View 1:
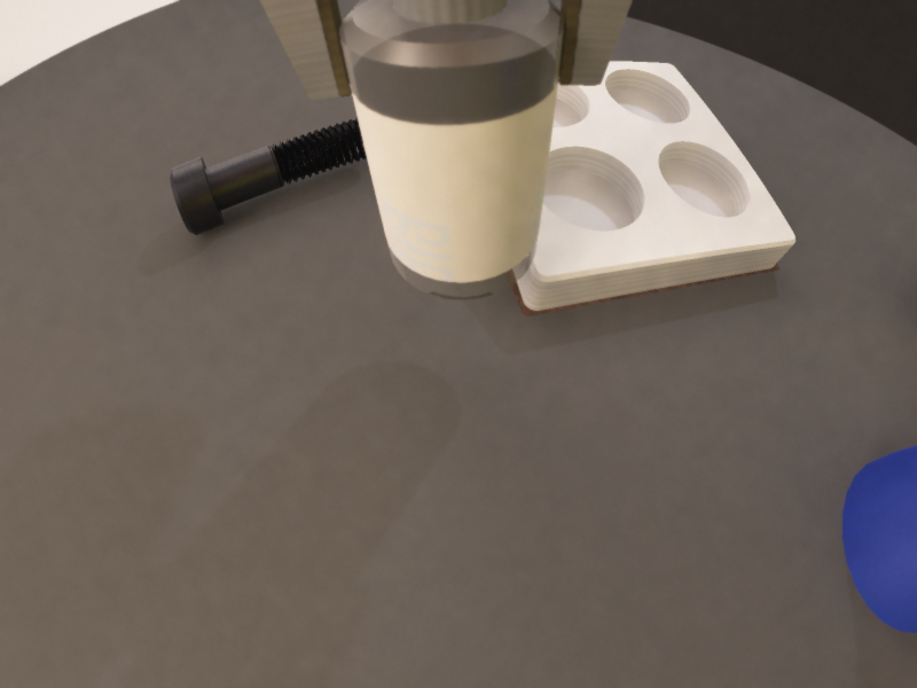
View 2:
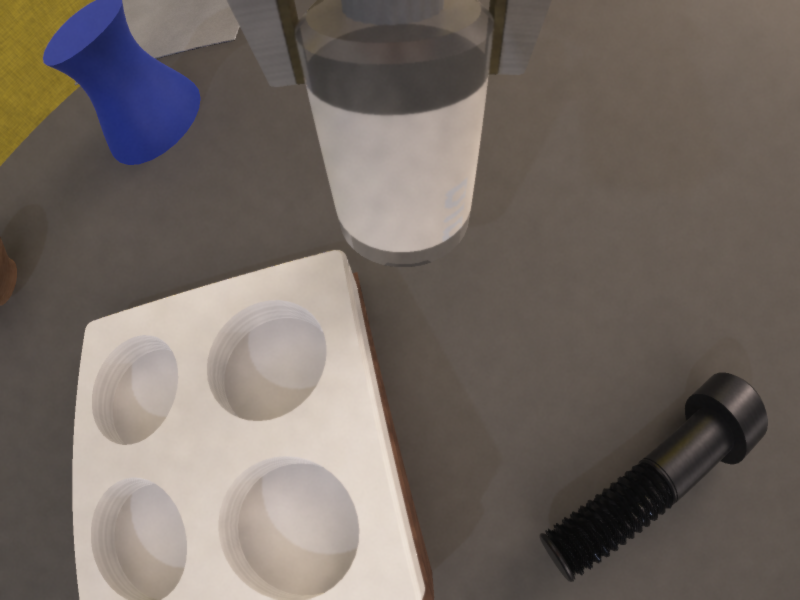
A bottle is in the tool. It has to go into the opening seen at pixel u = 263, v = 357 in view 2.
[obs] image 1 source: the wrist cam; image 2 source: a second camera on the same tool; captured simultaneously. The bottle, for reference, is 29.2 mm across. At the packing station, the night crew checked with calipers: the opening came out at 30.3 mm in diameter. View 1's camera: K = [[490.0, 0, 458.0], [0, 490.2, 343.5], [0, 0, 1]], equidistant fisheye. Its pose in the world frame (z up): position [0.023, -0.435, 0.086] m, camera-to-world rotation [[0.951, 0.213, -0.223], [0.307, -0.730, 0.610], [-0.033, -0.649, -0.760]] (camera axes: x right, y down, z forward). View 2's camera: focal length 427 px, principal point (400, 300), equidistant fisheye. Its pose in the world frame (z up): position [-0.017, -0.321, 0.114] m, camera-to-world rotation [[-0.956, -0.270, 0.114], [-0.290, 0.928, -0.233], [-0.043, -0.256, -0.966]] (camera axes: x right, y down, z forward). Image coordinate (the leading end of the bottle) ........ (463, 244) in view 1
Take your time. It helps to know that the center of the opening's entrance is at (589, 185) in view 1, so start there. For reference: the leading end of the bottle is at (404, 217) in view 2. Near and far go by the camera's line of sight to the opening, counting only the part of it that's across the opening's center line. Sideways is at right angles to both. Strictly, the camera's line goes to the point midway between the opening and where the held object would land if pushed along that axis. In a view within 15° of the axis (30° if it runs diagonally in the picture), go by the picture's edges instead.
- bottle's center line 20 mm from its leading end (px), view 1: (459, 170)
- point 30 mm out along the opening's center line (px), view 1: (620, 94)
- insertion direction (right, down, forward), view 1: [-0.03, 0.42, 0.91]
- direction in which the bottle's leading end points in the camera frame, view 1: [0.04, 0.46, 0.89]
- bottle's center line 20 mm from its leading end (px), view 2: (401, 153)
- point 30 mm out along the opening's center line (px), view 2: (200, 288)
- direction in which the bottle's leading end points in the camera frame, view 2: [0.04, 0.46, 0.89]
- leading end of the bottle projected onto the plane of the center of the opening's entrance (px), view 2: (408, 246)
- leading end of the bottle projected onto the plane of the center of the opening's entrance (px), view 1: (461, 273)
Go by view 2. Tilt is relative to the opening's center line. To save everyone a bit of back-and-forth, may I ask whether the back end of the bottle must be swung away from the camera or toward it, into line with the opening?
Away
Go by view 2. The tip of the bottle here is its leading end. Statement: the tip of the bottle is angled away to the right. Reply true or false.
false
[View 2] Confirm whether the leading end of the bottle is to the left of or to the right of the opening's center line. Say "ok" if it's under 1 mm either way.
right
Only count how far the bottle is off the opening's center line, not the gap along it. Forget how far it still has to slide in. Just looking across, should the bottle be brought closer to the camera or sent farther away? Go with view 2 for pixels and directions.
closer
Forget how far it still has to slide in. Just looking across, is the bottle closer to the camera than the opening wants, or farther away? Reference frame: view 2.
farther away
